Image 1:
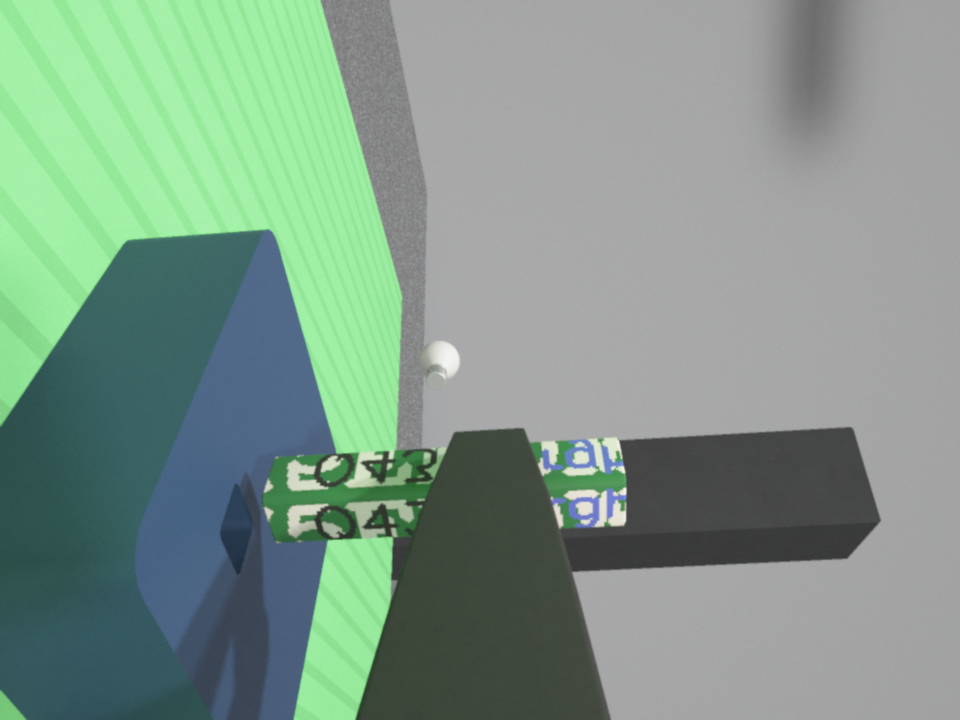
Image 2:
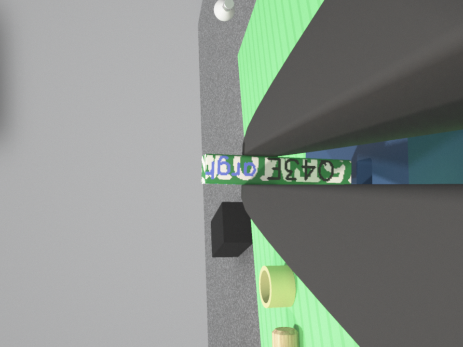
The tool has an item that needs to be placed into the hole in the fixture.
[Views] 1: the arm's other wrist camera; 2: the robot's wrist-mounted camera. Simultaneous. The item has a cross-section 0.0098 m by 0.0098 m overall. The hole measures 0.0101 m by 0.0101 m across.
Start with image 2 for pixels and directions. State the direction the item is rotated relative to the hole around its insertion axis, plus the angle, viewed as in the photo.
clockwise, 3.5°

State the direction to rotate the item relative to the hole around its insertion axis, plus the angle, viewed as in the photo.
counterclockwise, 3.5°

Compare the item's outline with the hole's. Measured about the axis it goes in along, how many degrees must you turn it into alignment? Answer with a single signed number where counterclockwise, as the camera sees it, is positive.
+3.5 degrees

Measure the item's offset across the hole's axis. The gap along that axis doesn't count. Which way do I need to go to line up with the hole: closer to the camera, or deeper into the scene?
Closer to the camera.

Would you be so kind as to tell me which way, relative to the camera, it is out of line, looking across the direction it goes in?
Away from the camera
